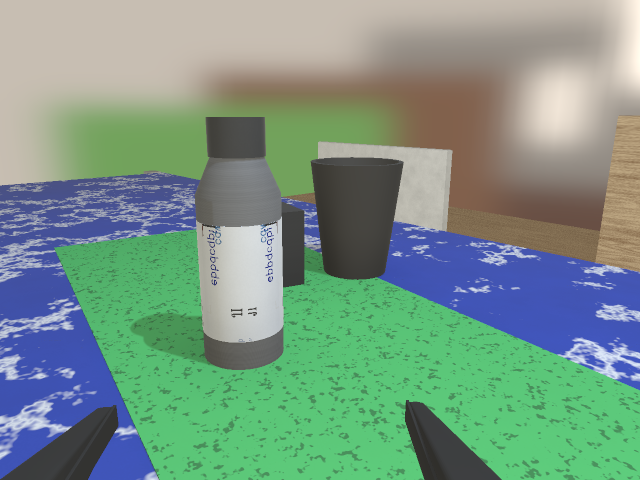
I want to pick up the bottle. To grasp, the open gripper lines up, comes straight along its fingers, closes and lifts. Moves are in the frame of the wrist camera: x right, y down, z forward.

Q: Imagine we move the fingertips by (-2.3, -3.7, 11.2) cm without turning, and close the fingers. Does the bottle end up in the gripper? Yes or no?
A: No
